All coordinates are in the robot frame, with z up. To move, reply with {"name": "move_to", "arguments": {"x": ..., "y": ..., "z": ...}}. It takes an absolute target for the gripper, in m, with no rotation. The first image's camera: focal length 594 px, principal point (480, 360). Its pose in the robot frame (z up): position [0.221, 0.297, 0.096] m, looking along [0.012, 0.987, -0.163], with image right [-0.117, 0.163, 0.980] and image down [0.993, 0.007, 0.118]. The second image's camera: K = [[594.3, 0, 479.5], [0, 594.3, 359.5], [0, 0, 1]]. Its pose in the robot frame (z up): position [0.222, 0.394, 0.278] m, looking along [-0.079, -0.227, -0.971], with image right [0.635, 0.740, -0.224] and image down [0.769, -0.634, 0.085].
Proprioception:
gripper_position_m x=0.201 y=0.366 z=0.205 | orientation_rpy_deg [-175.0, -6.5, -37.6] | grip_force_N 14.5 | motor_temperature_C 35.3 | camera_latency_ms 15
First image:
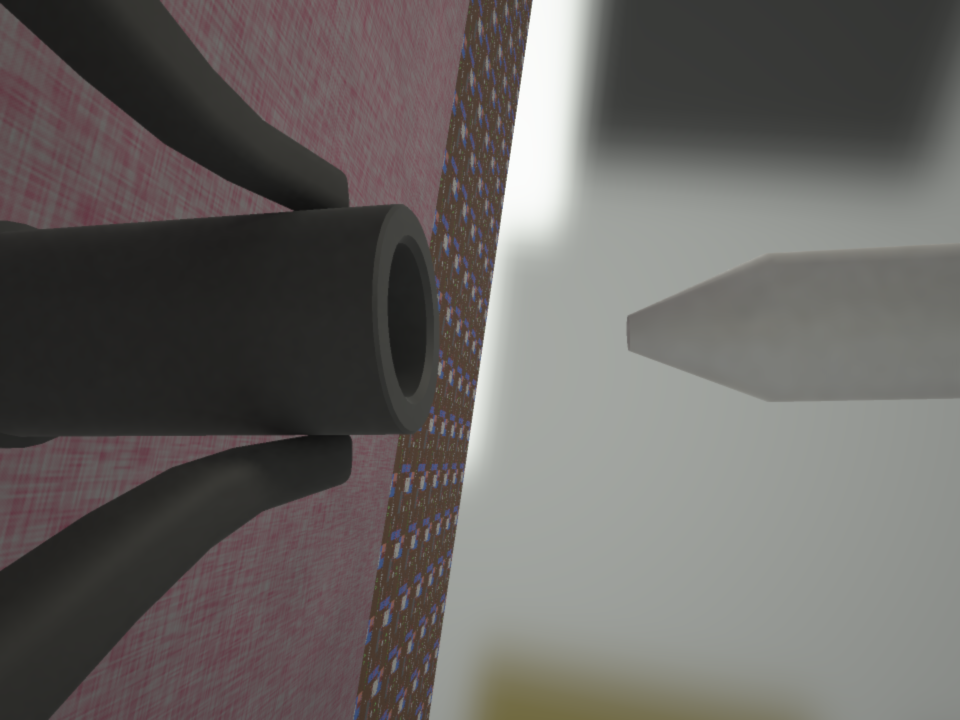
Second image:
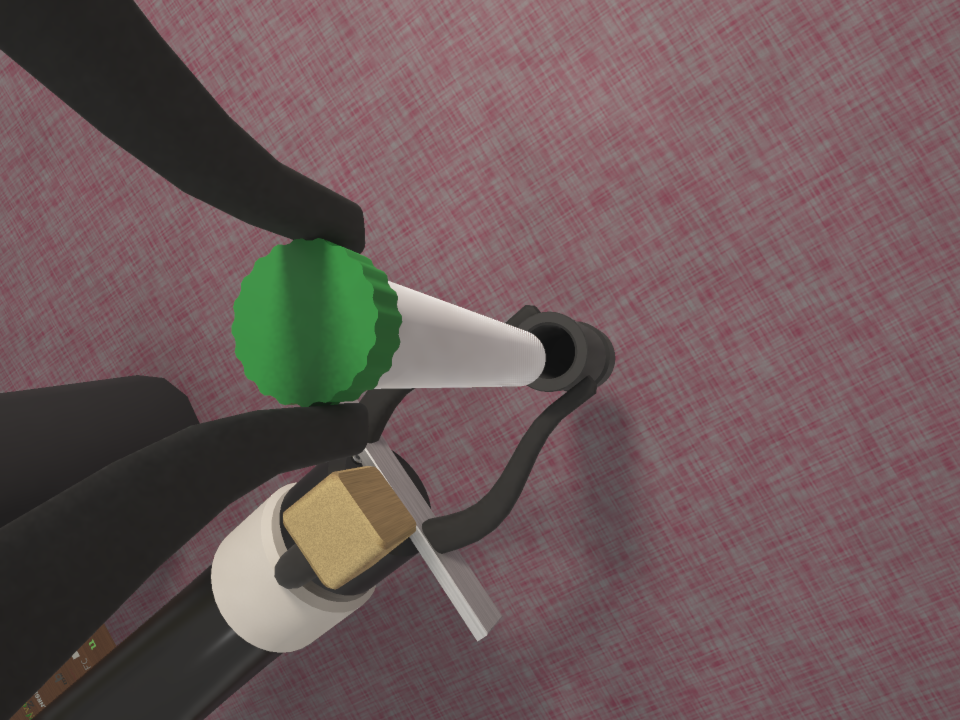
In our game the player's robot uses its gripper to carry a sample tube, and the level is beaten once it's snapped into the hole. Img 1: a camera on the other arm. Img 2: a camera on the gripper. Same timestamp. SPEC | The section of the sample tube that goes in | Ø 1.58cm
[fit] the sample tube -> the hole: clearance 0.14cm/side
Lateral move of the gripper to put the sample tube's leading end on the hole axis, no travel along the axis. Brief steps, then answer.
Now at x=0.201 y=0.366 z=0.205
Move by x=-0.002 y=0.003 z=0.000
x: 0.201 - 0.002 = 0.199
y: 0.366 + 0.003 = 0.369
z: 0.205 + 0.000 = 0.205
=> {"name": "move_to", "arguments": {"x": 0.199, "y": 0.369, "z": 0.205}}
